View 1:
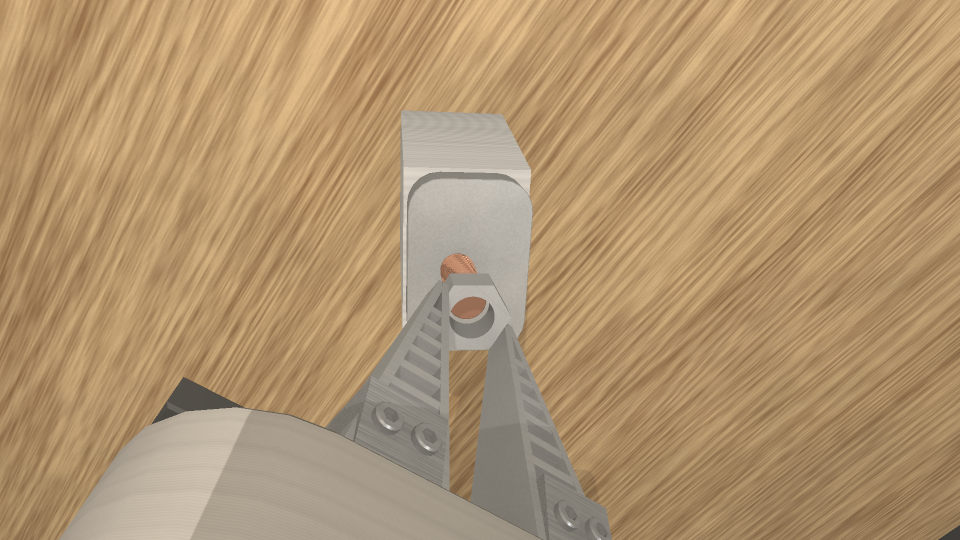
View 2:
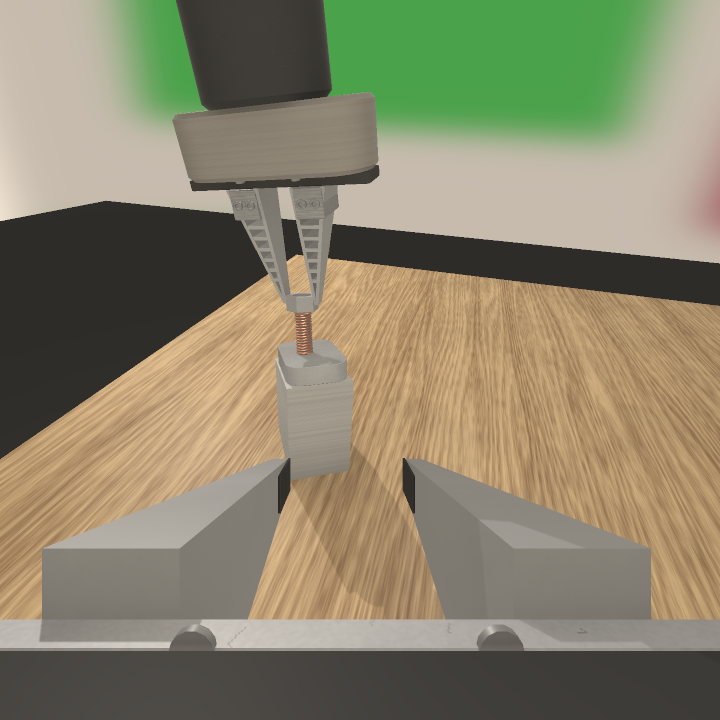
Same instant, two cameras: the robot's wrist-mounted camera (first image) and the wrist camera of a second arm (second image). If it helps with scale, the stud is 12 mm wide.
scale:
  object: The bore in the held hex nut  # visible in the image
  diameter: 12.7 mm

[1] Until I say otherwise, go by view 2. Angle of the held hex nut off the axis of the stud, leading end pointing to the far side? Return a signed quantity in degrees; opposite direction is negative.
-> 0
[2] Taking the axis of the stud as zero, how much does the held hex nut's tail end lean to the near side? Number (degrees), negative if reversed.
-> 0
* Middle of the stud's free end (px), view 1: (467, 301)
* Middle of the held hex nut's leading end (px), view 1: (467, 303)
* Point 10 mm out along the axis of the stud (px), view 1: (471, 315)
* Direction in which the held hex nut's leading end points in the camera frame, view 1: [-0.14, -0.33, 0.93]
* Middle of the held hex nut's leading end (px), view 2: (302, 309)
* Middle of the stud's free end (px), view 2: (302, 311)
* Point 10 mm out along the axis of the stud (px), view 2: (302, 297)
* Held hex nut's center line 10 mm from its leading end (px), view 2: (302, 295)
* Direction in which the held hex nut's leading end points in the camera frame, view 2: [0.01, 0.95, 0.31]
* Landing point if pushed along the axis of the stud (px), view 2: (302, 311)
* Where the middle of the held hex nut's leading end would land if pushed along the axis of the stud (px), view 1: (467, 301)
